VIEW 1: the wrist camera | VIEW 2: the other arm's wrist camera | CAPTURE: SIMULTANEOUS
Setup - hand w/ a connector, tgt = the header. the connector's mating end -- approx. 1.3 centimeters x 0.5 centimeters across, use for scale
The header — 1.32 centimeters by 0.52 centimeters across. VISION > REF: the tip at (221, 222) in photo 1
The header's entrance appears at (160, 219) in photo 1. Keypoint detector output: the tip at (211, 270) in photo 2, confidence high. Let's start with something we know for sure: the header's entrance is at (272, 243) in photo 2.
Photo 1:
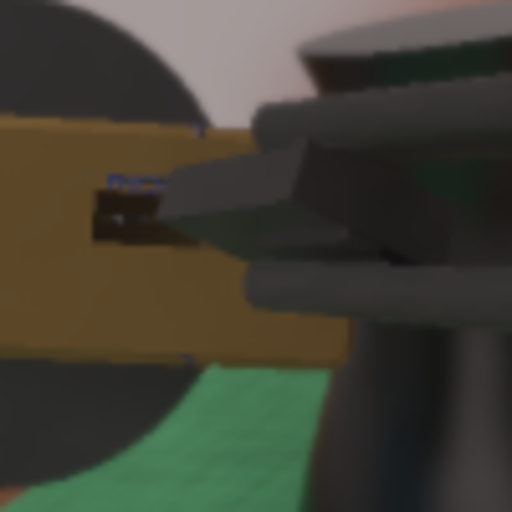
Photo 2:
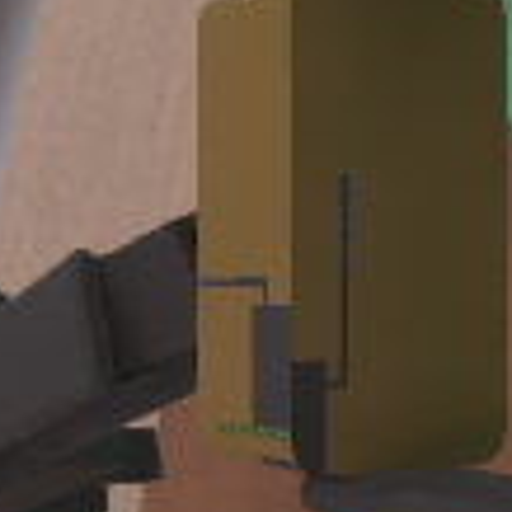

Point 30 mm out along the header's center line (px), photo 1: (259, 215)
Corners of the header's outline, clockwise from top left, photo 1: (94, 189), (229, 196), (226, 249), (91, 243)
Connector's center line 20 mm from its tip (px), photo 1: (365, 204)
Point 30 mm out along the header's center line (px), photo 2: (123, 249)
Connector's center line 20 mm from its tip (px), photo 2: (111, 318)
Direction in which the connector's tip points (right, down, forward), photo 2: [0.45, -0.27, -0.85]
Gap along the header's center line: 11.5 mm
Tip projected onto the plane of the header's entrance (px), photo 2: (274, 270)
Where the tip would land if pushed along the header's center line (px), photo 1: (187, 223)
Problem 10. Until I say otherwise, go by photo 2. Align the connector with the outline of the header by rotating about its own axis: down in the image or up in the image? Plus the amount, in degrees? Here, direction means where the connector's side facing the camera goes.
Up, 19°
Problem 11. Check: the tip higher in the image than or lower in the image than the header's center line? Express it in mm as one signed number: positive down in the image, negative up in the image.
2.6
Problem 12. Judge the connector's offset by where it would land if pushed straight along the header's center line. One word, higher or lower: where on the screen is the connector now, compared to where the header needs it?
lower
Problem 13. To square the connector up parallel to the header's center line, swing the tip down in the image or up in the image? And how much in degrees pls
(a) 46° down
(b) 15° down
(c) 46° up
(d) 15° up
b
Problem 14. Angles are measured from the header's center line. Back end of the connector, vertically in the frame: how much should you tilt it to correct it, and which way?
15°, up
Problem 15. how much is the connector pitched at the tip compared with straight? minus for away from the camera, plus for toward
-5°
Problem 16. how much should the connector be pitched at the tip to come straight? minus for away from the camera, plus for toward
+5°
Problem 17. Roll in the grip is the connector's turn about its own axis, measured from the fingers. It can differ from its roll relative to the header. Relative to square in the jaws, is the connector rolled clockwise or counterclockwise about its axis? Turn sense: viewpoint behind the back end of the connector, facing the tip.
Clockwise
